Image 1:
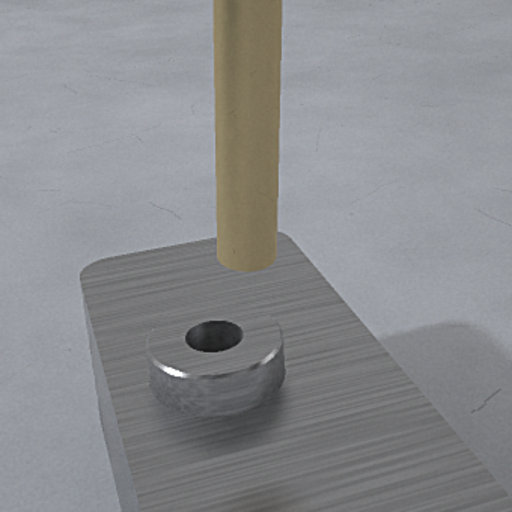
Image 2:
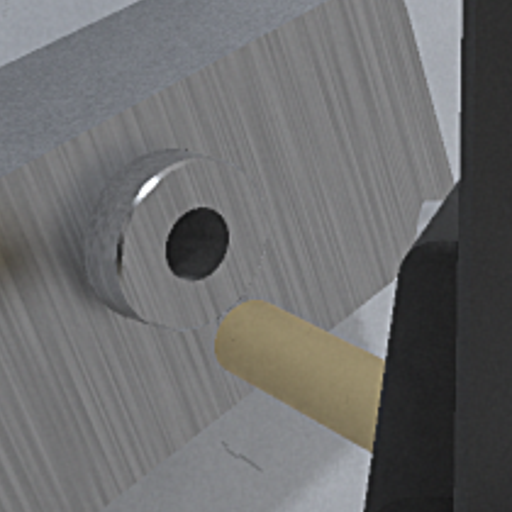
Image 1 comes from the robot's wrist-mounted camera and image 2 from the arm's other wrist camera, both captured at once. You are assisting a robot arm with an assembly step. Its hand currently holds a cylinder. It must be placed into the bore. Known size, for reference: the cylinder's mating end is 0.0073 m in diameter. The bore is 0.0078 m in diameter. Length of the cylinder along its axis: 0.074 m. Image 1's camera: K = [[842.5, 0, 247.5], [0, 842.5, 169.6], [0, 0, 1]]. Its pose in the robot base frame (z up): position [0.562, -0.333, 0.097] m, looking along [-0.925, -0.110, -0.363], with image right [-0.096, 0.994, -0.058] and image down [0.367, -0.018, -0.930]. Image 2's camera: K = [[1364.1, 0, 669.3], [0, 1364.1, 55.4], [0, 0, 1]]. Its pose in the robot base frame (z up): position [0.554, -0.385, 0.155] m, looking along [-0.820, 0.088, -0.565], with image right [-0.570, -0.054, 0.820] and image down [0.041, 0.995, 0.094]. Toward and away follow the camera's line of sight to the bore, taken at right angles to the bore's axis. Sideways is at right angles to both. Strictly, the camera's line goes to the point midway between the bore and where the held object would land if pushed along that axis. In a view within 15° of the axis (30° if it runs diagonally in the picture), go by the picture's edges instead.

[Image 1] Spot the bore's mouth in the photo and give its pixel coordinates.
(214, 336)
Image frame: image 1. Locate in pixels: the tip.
(246, 254)
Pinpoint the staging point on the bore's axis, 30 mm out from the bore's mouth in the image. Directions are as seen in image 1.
(196, 122)
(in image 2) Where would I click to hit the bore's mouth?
(197, 244)
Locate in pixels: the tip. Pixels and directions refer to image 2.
(248, 336)
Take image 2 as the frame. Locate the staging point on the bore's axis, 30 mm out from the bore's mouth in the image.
(401, 300)
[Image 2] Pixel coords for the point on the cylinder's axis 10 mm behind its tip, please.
(310, 369)
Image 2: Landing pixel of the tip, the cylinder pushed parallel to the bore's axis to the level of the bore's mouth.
(156, 306)
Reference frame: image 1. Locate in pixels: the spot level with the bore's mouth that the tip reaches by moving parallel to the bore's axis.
(253, 356)
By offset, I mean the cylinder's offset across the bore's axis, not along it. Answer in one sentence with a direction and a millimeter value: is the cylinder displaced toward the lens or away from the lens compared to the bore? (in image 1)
It is displaced 5.6 mm toward the lens.
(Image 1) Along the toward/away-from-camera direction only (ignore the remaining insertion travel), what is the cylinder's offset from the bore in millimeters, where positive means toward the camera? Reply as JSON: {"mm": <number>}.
{"mm": 5.6}
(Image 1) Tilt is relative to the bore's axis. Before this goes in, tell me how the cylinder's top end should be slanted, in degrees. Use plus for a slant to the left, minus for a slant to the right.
+3°
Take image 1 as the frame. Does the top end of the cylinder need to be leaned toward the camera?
No
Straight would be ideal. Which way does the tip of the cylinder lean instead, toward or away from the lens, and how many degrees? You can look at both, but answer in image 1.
Away from the lens, 6°
